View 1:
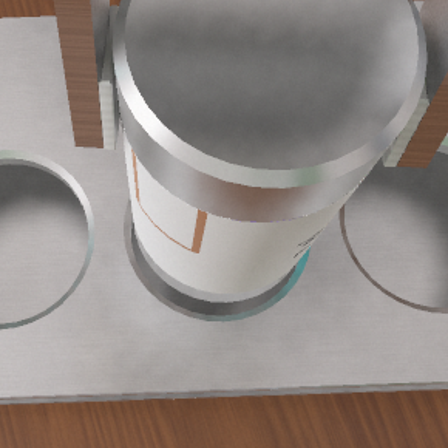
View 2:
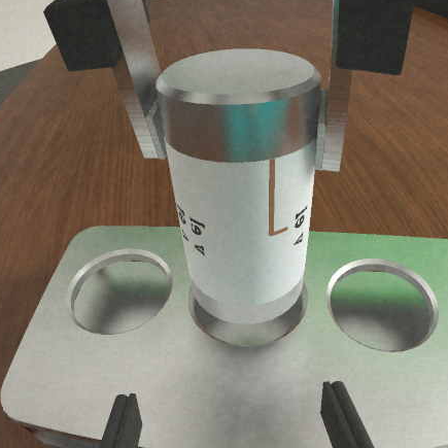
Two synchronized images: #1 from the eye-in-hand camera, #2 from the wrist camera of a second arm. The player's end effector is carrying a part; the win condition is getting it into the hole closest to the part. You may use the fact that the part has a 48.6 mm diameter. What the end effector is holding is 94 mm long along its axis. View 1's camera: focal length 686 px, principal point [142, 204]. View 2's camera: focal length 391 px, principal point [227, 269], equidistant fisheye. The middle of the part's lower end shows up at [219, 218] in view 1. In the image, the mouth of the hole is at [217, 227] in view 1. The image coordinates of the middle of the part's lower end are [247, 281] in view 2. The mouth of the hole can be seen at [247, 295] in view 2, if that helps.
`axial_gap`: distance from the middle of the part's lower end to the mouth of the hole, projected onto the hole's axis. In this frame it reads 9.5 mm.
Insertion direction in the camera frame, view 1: [0.02, 0.32, 0.95]
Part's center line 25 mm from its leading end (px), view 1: [227, 188]
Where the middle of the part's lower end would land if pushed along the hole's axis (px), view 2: [247, 295]
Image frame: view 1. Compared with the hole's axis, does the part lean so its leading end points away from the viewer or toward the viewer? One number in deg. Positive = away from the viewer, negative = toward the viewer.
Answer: 0
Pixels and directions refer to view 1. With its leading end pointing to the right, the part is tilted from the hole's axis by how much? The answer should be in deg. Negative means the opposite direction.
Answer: 0
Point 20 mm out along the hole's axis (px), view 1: [222, 206]
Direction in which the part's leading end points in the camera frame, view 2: [0.06, 0.68, 0.73]
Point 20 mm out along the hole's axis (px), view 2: [246, 265]
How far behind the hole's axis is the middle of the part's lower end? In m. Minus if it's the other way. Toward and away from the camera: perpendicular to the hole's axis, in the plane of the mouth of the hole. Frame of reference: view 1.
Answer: 0.0000
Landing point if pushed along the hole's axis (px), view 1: [217, 228]
